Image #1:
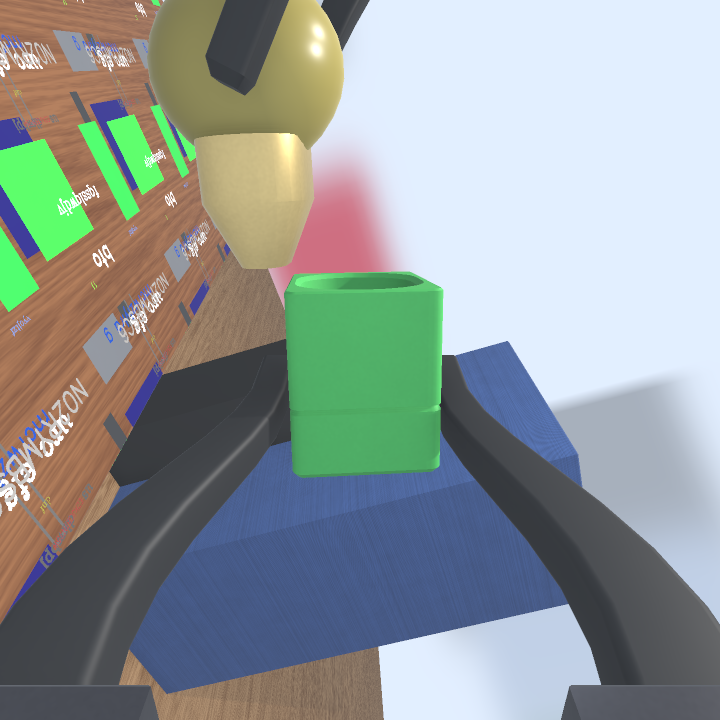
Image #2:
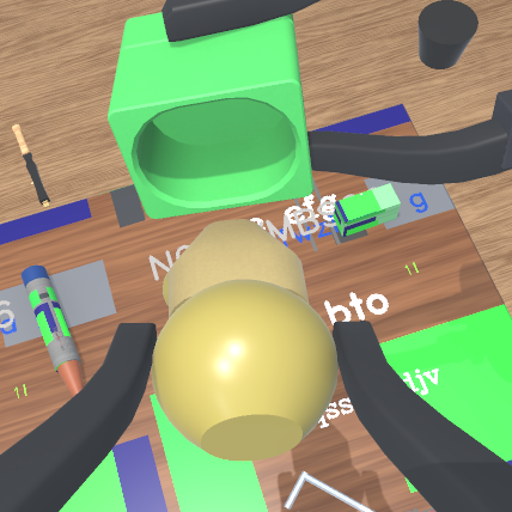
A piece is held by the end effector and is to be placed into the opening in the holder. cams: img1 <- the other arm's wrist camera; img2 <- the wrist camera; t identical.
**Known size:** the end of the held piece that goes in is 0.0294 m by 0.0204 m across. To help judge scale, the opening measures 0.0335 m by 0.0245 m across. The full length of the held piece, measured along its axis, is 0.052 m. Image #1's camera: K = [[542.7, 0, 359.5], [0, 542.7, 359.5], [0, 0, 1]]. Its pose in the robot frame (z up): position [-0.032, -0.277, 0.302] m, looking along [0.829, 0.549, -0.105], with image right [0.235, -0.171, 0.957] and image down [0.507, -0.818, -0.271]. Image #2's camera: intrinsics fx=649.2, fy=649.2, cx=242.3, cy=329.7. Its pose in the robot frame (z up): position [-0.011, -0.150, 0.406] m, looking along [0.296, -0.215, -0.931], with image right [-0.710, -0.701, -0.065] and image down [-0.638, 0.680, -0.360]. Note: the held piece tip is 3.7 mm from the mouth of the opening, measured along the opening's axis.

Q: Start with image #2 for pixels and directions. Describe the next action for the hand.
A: Tilt the piece's back end 4.1° left, pivoting on its tip. Turn it 8.2° counterclockwise, as seen from its back end. Move the piece 3.4 mm left and 18.7 mm towards the camera. Then guide it straight in.
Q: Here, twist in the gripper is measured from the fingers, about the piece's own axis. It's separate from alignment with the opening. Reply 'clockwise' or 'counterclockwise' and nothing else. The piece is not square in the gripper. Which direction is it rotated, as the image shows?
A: counterclockwise
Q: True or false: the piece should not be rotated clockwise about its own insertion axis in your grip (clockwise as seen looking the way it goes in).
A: False
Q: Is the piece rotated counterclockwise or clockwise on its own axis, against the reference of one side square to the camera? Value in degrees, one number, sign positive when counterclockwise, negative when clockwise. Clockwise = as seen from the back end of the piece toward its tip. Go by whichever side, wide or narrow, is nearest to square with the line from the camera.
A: -1.0
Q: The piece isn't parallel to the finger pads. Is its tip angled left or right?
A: Left
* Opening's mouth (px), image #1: [357, 280]
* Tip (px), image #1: [267, 264]
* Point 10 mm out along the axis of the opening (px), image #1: [357, 232]
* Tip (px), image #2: [231, 234]
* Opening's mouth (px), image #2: [216, 157]
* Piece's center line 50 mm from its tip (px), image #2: [251, 431]
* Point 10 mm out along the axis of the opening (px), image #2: [215, 189]
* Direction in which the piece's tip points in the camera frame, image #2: [-0.08, -0.81, 0.58]
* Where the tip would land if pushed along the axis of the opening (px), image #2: [231, 223]
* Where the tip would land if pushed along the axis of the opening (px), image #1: [268, 281]
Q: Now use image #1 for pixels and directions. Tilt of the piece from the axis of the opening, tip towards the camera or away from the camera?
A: Away
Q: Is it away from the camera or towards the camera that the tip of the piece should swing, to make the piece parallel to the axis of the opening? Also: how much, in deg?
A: Towards, 3.7°
